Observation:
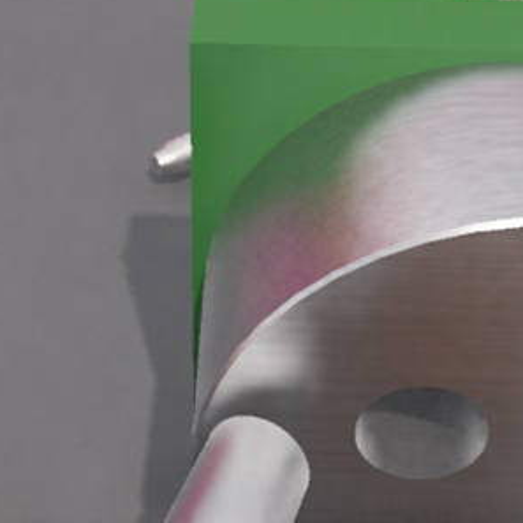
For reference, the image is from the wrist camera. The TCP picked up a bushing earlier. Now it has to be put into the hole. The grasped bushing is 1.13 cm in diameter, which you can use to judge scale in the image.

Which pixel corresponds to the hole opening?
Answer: x=421, y=434
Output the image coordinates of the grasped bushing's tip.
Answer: x=257, y=462
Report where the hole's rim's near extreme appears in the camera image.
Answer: x=420, y=386
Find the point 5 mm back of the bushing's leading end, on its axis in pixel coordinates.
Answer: x=242, y=495
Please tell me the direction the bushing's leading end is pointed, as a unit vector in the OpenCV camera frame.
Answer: [0.36, -0.29, 0.89]
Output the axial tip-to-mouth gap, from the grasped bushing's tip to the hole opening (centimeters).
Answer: 0.33 cm
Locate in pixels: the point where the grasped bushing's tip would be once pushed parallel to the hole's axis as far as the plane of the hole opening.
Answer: x=257, y=436
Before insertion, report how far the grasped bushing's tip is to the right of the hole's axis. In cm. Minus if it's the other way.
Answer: -1.75
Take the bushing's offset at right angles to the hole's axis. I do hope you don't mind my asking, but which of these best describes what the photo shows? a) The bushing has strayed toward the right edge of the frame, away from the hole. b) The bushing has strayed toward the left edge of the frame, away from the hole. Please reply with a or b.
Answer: b
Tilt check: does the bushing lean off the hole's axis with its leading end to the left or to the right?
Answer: right
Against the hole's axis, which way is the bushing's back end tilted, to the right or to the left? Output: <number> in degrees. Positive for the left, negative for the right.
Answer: 17
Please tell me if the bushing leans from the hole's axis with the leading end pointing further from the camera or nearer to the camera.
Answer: further
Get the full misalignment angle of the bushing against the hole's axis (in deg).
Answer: 20 degrees
